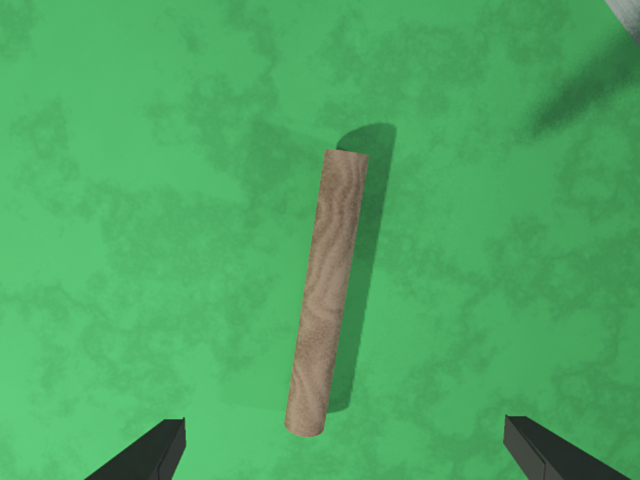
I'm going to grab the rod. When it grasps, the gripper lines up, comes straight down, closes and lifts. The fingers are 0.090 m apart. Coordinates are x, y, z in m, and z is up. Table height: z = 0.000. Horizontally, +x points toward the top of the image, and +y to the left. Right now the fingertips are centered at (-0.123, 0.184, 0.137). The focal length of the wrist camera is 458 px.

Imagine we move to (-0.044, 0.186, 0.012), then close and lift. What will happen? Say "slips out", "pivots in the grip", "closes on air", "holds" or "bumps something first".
holds
